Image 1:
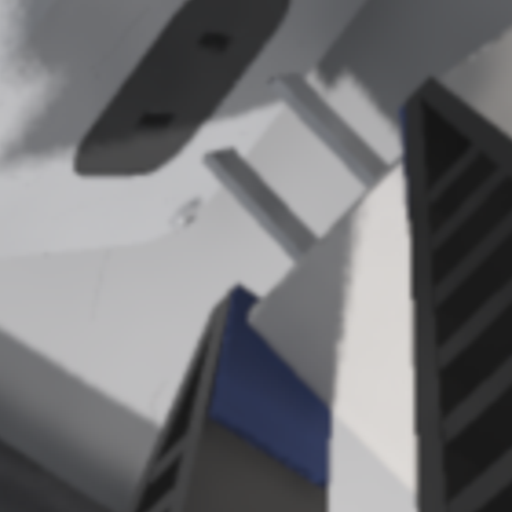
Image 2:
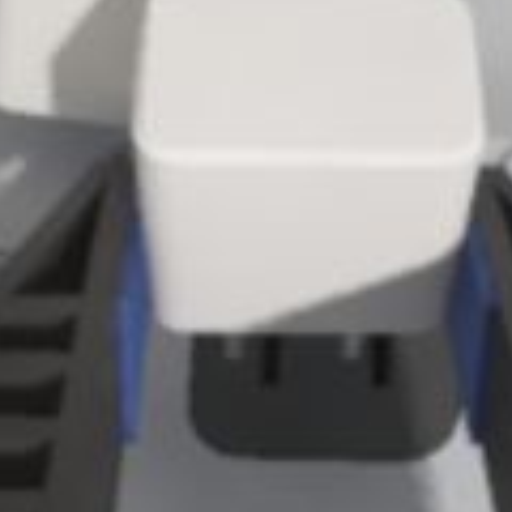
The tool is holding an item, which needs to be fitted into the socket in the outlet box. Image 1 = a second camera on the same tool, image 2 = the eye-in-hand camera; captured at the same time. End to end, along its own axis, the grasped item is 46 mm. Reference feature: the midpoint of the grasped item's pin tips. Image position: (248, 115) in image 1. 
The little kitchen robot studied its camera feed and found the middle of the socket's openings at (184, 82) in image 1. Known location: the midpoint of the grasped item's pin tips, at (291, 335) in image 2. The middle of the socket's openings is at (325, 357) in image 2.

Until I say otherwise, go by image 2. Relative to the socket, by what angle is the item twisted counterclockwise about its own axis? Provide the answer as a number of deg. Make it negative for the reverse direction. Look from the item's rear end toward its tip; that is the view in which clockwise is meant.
3
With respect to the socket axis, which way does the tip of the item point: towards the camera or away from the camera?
towards
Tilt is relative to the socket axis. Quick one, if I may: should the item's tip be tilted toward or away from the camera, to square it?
Away
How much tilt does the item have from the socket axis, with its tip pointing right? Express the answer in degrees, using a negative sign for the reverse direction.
-5
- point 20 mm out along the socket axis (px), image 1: (295, 193)
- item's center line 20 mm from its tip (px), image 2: (297, 233)
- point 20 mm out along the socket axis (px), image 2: (319, 282)
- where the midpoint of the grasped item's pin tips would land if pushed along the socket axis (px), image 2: (296, 370)
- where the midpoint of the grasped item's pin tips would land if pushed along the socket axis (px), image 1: (193, 61)
